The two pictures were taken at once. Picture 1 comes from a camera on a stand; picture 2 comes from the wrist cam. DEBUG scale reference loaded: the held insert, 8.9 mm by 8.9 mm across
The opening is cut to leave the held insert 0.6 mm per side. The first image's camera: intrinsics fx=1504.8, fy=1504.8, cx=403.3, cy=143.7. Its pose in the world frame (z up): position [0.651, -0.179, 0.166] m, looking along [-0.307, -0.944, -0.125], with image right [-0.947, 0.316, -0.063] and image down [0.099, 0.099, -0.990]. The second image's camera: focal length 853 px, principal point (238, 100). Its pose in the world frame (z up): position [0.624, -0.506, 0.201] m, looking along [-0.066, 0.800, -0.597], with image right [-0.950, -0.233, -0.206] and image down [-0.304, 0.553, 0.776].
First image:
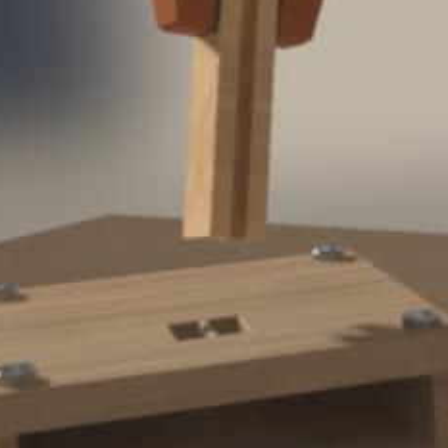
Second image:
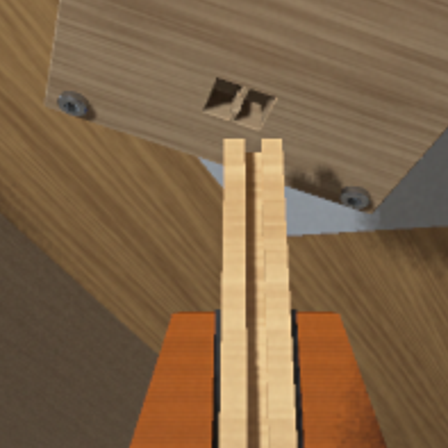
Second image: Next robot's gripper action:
Swing the held insert's back end 11° left and 9° away from the camera, pivoting on its tip. Twist it 16° clockwise, as seen from its back end. Shift the held insert 4 mm left and 4 mm away from the camera. Then guide it straight in.
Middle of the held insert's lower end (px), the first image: (224, 238)
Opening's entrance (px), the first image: (209, 327)
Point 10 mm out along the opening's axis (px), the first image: (203, 259)
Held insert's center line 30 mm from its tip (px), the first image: (234, 35)
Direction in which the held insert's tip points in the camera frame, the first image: [-0.04, 0.99, -0.10]
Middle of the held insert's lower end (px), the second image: (252, 157)
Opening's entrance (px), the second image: (238, 105)
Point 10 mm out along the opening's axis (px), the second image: (226, 152)
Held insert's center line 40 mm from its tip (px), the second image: (256, 395)
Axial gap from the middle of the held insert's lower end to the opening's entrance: 12 mm
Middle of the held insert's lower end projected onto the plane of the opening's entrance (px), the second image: (266, 99)
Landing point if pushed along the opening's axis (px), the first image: (230, 318)
